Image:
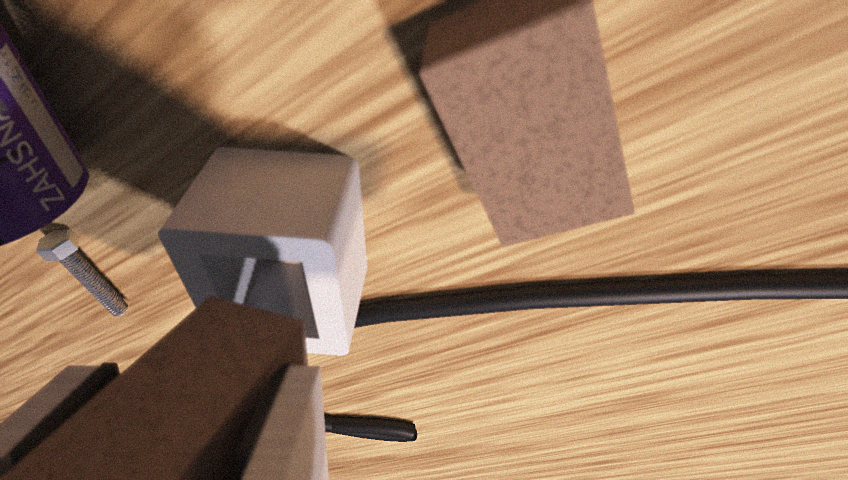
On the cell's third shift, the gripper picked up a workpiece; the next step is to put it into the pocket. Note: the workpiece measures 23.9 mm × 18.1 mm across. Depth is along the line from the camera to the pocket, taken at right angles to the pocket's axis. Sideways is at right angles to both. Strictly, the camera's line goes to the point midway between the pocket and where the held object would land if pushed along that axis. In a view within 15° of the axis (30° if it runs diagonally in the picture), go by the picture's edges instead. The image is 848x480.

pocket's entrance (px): [264, 300]
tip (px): [265, 356]
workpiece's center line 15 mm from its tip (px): [211, 422]
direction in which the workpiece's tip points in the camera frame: [0.29, -0.48, 0.83]
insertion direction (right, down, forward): [0.08, -0.70, 0.71]
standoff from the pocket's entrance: 12.3 mm
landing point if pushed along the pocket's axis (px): [284, 303]
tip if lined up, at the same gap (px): [243, 353]

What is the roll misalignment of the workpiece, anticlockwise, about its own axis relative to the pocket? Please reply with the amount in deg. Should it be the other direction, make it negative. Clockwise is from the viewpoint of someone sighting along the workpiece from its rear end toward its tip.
0

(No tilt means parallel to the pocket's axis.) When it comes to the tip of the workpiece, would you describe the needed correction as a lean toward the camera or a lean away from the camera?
Toward

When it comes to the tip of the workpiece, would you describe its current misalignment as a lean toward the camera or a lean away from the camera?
Away
